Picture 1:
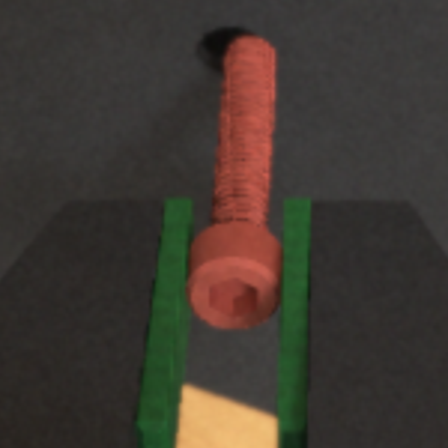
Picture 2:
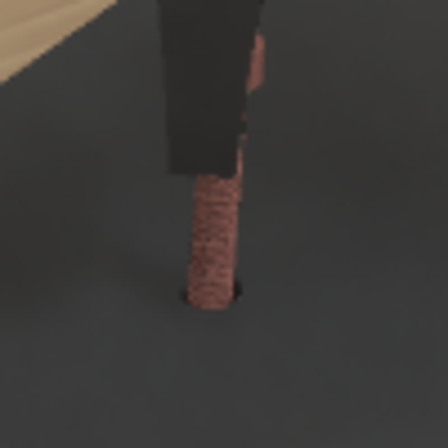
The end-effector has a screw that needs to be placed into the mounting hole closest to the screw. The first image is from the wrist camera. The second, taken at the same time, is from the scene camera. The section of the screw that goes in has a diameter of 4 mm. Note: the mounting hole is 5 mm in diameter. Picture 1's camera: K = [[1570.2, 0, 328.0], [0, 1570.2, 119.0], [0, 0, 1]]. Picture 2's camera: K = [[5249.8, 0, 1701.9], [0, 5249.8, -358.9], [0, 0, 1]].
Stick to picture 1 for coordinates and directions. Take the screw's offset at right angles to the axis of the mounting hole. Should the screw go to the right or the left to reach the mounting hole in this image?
The left
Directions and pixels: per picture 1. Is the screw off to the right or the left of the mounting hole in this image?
The right
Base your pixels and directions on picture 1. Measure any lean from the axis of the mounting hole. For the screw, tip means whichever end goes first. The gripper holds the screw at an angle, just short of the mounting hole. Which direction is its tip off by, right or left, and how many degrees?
Right, 3 degrees
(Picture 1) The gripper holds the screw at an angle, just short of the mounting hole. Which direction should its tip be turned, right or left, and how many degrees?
Left, 3 degrees
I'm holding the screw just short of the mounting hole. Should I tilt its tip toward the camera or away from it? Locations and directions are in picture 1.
Toward the camera.
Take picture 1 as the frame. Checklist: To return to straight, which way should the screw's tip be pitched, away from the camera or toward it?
The tip should be pitched 10° toward the camera.
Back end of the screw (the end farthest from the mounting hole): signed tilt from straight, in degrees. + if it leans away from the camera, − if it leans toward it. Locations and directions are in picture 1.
-10°
